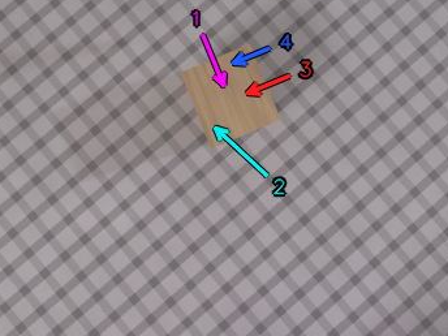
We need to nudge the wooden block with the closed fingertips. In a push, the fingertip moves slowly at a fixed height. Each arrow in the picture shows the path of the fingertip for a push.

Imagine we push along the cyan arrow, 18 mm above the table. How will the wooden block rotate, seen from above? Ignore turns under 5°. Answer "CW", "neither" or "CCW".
CW
